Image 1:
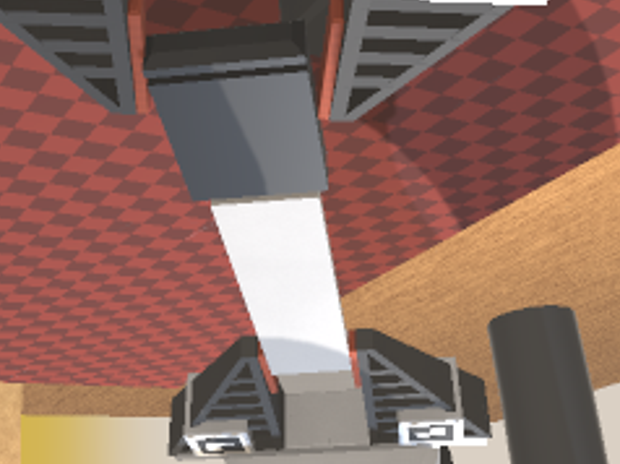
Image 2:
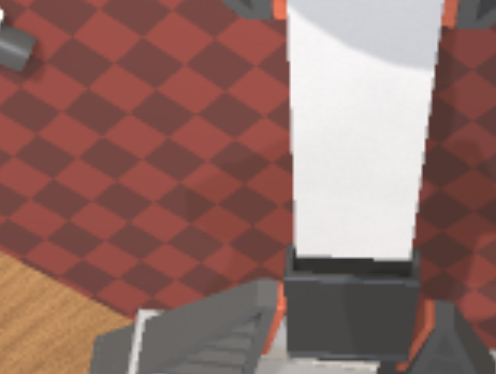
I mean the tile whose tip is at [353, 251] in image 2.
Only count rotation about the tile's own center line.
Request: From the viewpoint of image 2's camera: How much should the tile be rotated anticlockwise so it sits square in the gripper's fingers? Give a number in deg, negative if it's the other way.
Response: 0
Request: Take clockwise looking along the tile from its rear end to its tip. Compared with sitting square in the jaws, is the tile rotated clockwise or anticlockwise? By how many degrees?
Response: 0 degrees
